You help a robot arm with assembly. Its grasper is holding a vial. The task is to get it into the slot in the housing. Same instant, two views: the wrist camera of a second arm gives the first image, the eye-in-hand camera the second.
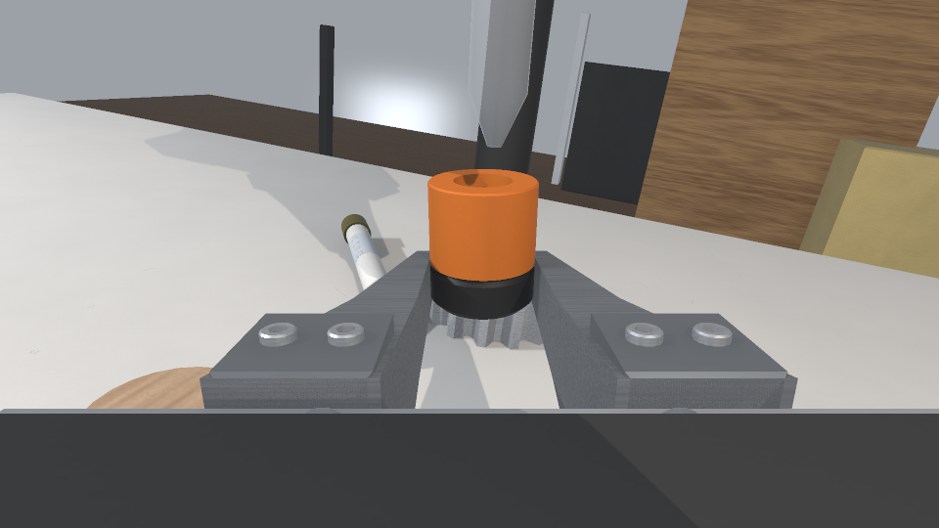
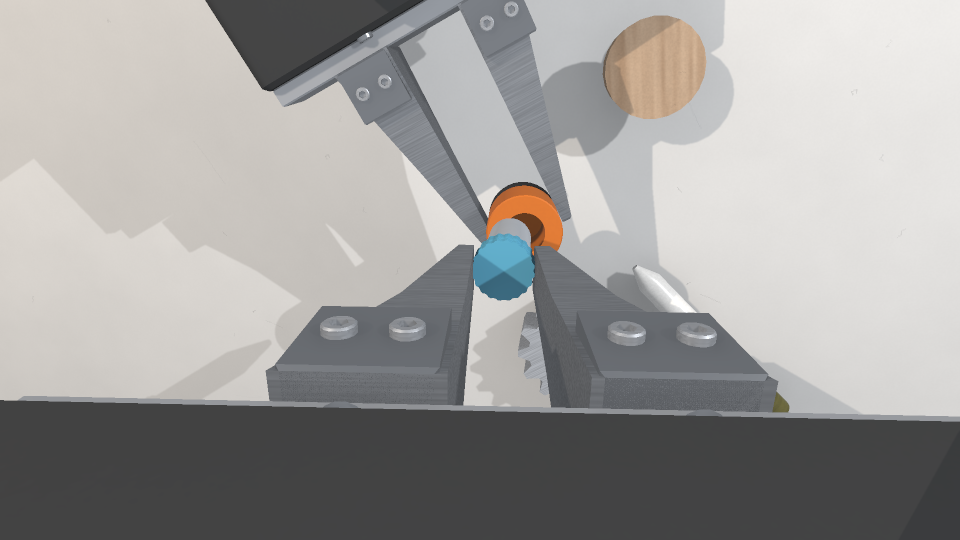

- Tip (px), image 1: [494, 146]
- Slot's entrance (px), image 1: [483, 180]
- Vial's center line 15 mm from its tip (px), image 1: [499, 70]
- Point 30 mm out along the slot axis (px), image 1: [484, 33]
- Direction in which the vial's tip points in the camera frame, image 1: [-0.05, 0.91, 0.40]
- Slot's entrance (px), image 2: [524, 233]
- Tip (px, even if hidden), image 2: [512, 229]
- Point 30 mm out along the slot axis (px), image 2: [527, 260]
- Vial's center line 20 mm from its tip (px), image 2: [508, 247]
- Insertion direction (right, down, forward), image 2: [0.05, -0.31, 0.95]
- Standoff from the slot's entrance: 8 mm
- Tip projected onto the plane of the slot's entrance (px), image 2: [511, 223]
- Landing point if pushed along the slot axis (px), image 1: [493, 185]
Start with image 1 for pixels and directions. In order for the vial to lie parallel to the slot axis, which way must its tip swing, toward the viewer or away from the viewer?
Toward
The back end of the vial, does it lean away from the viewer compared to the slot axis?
No
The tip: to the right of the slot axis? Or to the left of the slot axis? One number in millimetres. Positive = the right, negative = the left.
2
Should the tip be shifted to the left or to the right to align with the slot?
Left
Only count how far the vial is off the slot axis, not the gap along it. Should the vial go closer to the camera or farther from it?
Farther
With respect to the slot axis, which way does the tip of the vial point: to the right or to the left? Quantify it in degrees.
Left, 3°
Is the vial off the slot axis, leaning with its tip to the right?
No
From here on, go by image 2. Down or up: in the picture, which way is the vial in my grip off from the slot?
up
